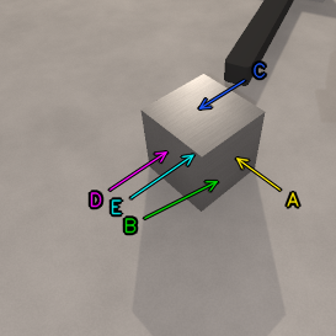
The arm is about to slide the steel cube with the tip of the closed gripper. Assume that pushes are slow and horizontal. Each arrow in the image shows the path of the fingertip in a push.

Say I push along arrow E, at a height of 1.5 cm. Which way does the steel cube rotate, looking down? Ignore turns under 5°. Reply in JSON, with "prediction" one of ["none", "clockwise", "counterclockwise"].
{"prediction": "none"}
